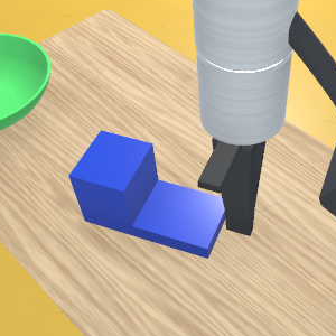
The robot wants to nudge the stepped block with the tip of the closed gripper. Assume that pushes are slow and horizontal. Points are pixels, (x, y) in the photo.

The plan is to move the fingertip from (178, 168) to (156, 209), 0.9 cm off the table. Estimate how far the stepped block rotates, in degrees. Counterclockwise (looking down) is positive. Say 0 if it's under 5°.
-26
